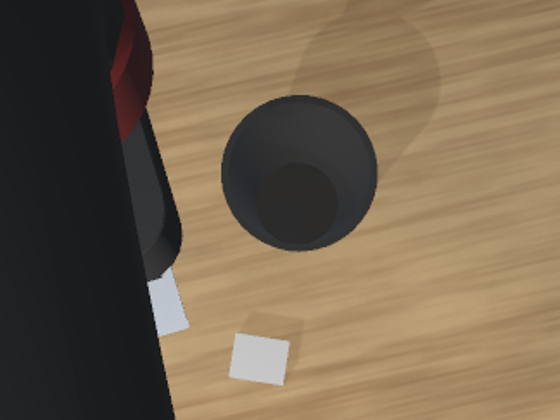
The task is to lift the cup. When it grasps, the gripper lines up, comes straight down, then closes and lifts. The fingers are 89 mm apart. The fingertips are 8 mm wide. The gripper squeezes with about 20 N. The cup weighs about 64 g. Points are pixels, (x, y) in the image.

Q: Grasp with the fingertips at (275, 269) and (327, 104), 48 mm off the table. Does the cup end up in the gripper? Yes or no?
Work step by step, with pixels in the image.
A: Way in: clear.
The fingers overlap it by 47 mm from their tips.
Width at the pads: 72 mm
Once gripped, the pads press on it head-on.
Weight: about 64 g
Center of mass: (297, 190), 2 mm horizontally from the middle of where it's gripped
The pads can hold that.
Answer: Yes
